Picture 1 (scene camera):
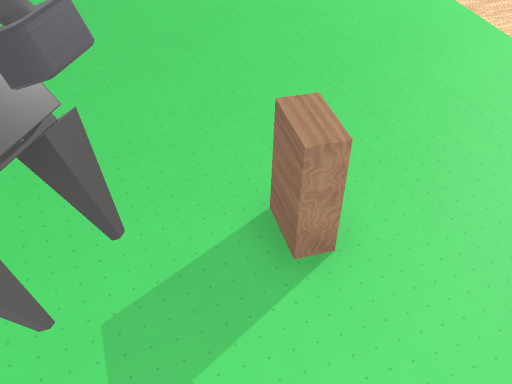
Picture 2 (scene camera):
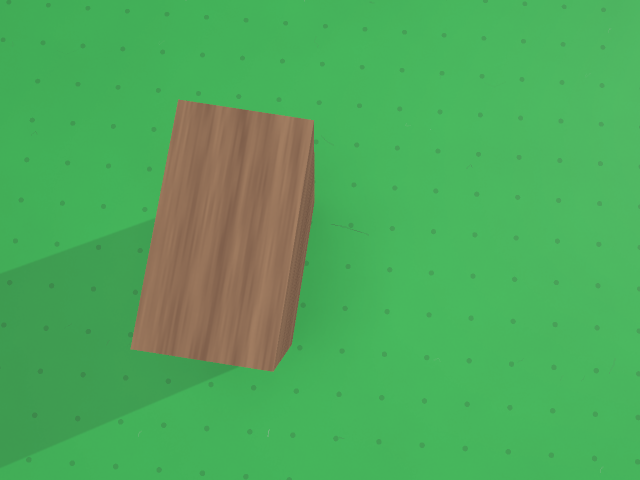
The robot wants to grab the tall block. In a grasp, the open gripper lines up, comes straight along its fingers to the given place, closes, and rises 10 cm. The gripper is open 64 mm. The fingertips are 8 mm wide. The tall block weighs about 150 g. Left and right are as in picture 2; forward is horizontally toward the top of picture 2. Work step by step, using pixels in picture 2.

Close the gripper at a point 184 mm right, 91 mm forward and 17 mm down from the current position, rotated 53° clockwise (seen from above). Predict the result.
Open fingertips: (147, 159) and (357, 191)
Their height above the table: 81 mm
Way in: clear.
The fingers overlap it by 21 mm from their tips.
Width at the pads: 34 mm
Once gripped, the pads press on it head-on.
Weight: about 150 g
Center of mass: (249, 253)
The pads can hold that.
Answer: It's held firmly, and lifts cleanly.
